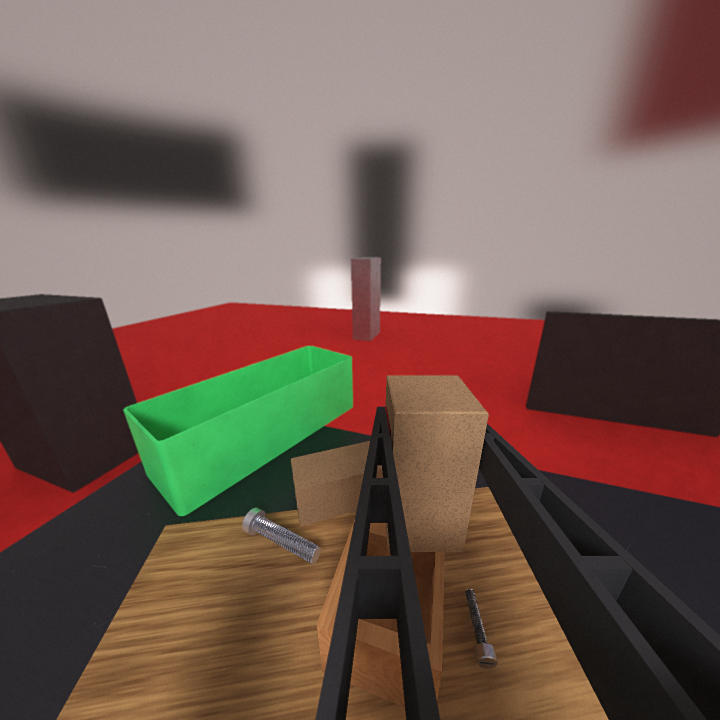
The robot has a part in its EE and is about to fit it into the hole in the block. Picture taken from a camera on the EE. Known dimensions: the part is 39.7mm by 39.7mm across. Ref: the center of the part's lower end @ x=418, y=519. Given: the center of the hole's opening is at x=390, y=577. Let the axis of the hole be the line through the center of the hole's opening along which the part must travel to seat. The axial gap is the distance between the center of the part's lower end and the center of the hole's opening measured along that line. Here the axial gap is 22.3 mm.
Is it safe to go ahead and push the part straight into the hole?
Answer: No. Turn the part 17 deg clockwise, as seen from its rear end. Shift the part 13 mm left and 21 mm towards the camera. Then push it straight in.

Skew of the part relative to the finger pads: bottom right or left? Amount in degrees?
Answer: 0 deg

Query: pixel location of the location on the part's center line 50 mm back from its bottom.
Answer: x=425, y=450

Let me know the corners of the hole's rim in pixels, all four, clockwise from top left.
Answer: x=362, y=530, x=435, y=550, x=430, y=644, x=337, y=611

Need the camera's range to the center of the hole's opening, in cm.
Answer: 20.2 cm

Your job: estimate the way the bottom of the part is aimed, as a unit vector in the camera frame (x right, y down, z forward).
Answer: [0.00, 0.93, 0.35]

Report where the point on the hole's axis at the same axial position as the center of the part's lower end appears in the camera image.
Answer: x=391, y=550

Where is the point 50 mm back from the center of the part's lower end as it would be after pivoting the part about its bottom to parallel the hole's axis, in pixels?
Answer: x=423, y=450
